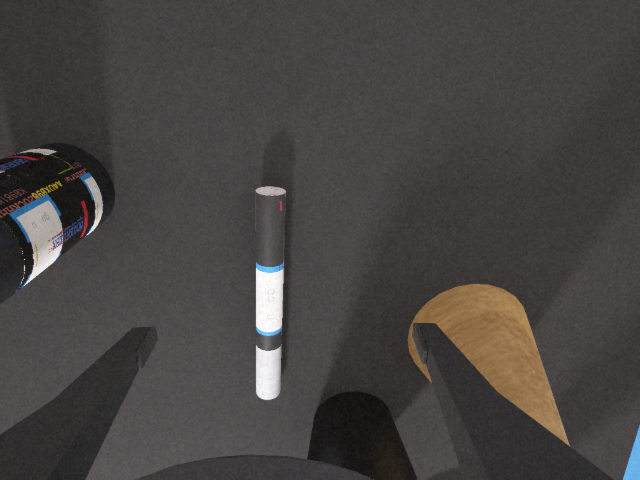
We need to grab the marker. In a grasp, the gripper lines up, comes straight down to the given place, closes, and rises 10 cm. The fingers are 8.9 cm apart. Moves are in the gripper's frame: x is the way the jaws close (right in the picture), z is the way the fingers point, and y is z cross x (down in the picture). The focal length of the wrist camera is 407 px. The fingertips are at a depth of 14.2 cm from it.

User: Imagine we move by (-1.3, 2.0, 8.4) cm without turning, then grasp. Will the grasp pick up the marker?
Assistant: No

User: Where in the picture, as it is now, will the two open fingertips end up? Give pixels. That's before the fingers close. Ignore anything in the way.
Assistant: (191, 267) and (351, 265)

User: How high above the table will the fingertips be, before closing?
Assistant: 1.6 cm

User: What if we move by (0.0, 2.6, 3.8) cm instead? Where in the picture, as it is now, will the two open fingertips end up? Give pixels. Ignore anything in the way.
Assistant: (195, 327) and (389, 324)

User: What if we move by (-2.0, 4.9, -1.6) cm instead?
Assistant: (108, 473) and (355, 468)
